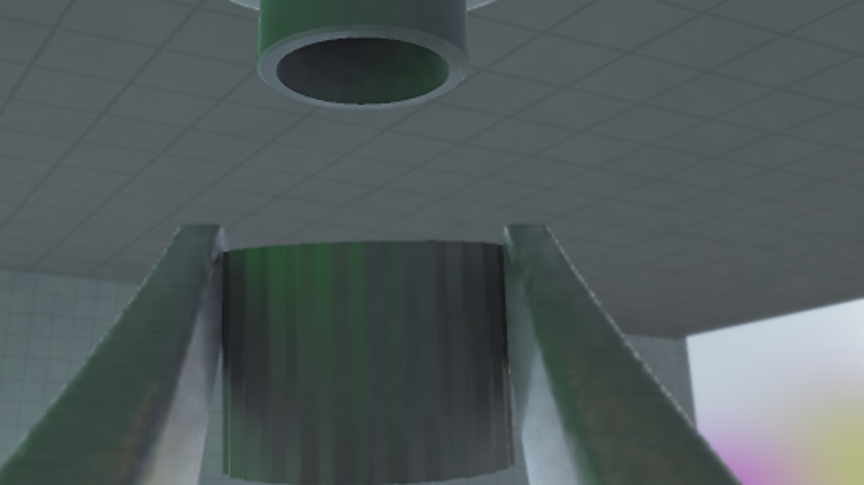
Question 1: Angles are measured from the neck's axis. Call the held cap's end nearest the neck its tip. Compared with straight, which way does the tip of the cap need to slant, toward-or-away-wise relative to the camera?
Away from the camera
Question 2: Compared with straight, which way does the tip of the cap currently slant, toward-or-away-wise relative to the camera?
Toward the camera
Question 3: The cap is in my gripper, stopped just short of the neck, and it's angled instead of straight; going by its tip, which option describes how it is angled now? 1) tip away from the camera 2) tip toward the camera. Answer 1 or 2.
2
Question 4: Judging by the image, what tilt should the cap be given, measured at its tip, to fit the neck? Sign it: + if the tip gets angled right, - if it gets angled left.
2°
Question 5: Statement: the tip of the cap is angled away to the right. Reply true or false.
false
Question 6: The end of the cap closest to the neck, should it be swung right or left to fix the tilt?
It should be swung right.
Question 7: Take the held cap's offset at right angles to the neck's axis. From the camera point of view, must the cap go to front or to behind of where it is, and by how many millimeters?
To front, 1.5 mm
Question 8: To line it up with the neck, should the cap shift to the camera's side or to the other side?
the camera's side
